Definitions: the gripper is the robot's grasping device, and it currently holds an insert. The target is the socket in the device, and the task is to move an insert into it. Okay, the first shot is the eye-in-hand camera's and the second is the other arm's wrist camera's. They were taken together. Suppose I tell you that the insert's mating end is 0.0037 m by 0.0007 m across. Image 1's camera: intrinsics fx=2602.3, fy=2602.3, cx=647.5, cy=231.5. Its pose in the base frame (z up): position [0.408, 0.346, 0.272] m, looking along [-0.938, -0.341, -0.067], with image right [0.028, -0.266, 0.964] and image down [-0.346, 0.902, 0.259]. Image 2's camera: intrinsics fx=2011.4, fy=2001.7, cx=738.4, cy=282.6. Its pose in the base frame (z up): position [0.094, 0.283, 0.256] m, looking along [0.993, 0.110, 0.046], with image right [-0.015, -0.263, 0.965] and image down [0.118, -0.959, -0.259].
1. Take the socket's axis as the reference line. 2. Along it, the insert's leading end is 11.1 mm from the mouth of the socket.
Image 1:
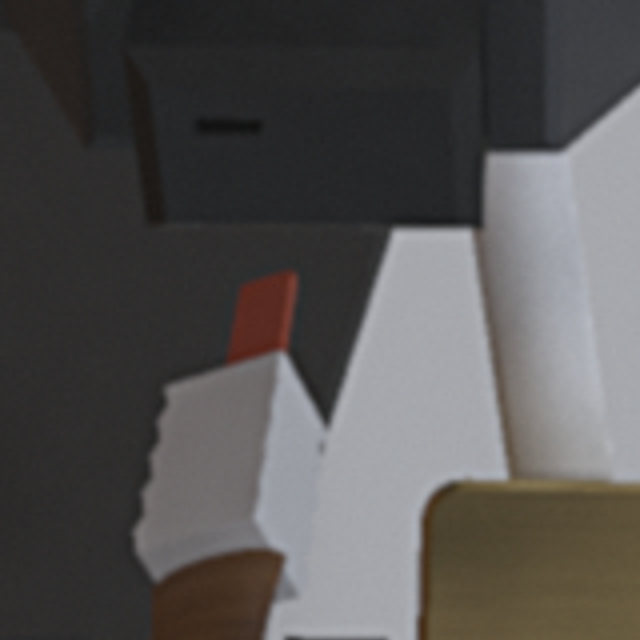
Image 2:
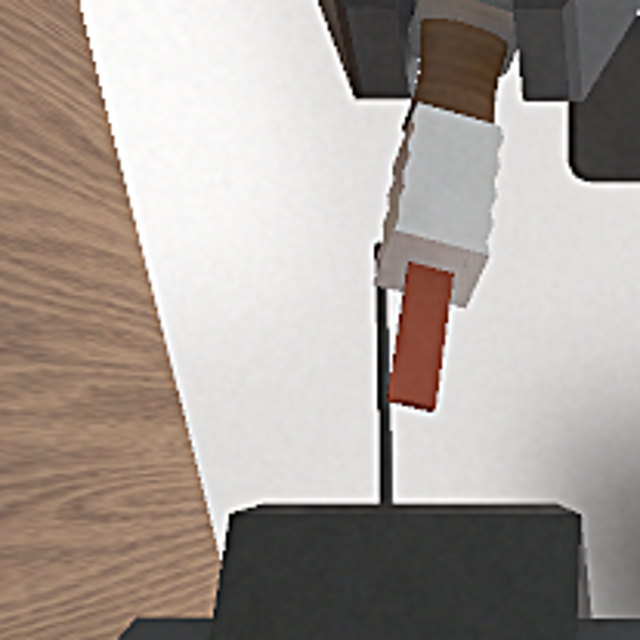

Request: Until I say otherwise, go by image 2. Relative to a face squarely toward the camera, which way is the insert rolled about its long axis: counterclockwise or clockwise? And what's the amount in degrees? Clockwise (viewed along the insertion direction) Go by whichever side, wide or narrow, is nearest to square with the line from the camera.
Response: Can't tell exactly from this view: somewhere between 5° clockwise and 24° counterclockwise. I'd look again from closer, or from another side.
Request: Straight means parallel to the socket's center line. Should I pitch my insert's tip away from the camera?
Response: Yes.
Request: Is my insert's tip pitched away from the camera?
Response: No.
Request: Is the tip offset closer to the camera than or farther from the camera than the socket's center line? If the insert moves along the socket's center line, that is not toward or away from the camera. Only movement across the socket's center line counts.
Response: Closer
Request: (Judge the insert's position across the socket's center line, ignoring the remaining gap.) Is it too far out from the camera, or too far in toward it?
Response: Too far in toward the camera, 4.5 mm.
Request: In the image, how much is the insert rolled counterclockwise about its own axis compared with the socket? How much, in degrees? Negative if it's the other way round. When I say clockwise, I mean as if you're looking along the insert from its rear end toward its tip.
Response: +21
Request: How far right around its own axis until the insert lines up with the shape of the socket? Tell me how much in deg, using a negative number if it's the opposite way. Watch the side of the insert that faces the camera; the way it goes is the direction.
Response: -21
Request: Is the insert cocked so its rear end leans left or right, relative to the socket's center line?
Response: Right
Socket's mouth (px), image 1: [228, 128]
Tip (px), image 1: [269, 281]
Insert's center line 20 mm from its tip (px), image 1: [236, 474]
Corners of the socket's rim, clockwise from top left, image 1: [196, 120], [258, 121], [259, 135], [197, 134]
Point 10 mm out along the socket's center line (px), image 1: [211, 224]
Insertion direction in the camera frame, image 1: [-0.01, -0.66, 0.75]
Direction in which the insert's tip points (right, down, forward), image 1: [-0.02, -0.56, 0.83]
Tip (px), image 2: [411, 404]
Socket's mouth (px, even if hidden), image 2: [354, 561]
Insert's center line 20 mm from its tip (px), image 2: [438, 215]
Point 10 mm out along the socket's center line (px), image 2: [368, 443]
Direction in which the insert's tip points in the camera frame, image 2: [0.00, 0.73, -0.68]
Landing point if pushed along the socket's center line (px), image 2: [397, 535]
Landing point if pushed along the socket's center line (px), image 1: [284, 173]
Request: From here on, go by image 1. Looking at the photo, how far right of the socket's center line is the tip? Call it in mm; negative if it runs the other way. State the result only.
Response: +4.3
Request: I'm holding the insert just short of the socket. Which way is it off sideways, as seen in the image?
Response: Right.
